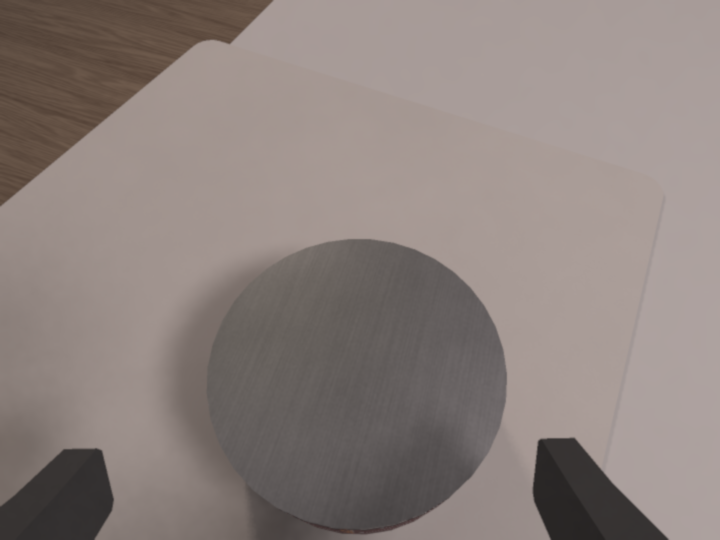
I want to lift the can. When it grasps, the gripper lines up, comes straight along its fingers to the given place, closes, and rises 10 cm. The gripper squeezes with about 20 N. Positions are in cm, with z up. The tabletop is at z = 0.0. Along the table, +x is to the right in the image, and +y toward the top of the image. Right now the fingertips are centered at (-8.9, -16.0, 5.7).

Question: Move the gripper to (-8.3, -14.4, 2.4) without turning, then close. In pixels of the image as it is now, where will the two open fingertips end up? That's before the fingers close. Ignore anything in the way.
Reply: (201, 431) and (512, 424)

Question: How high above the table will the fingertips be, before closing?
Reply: 2.4 cm

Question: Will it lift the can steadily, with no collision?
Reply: Yes
